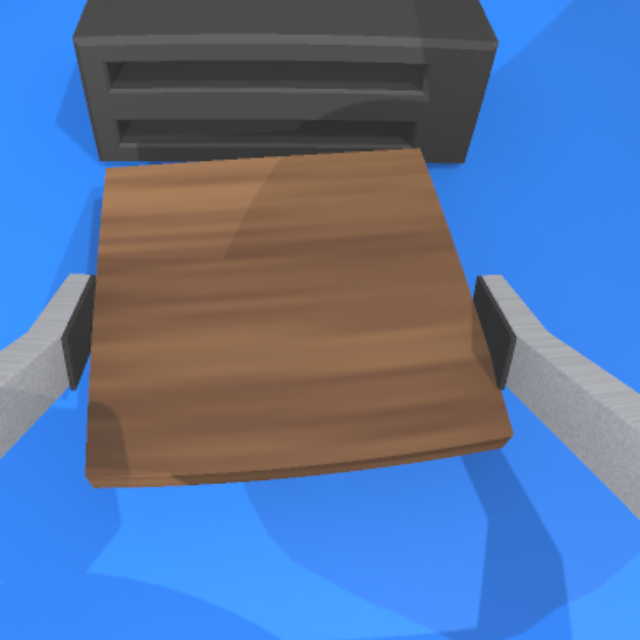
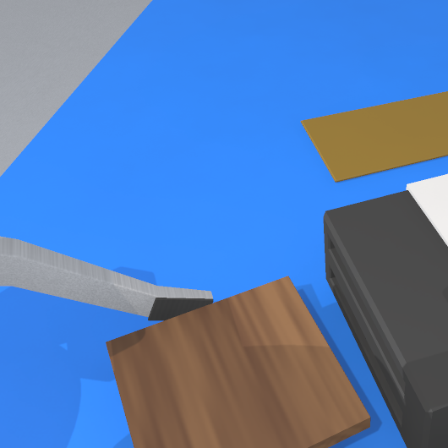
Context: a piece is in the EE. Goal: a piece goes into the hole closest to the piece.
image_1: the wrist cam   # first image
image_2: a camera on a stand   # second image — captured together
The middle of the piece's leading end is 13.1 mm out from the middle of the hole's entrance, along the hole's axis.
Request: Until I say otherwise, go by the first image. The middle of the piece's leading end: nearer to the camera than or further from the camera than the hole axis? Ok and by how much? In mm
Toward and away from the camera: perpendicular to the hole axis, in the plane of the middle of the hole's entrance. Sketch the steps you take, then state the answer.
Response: The first image: leading end at x=265, y=166, hole at x=266, y=133
The second image: leading end at x=325, y=344, hole at x=361, y=337
Let g be the gap along the axis, d the offset away from the first image's camera, and s the offset to the right in the first image
s ≈ -0.2 mm
In the first image it looks 6.9 mm out along the axis: 0.67 g + 0.74 d = 6.9
In the second image it looks 12.3 mm out along the axis: 0.97 g + 0.19 d - 0.13 s = 12.3
Solving: g = 13.2 mm, d = -2.6 mm
So: Nearer, 2.6 mm
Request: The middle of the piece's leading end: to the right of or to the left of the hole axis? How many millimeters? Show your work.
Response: Leading end at x=265, y=166, hole at x=266, y=133
Gap along the axis ≈ 13.1 mm
Pushed straight in, it lands at x=265, y=124
Its miss has a component of 0.7 px to the left
Scale that way ≈ 4.48 px/mm
Offset = 0.7 / 4.48 = 0.2 mm
So: Left, 0.2 mm
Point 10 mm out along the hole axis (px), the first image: x=266, y=164
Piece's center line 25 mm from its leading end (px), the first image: x=278, y=262
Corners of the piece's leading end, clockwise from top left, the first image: x=105, y=167, x=419, y=147, x=415, y=166, x=110, y=186
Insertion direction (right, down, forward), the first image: [0.02, -0.73, 0.68]
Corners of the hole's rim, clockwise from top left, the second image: x=329, y=265, x=401, y=412, x=400, y=424, x=329, y=278
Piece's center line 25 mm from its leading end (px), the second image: x=255, y=373
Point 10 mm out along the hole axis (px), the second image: x=334, y=346
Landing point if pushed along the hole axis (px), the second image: x=361, y=332
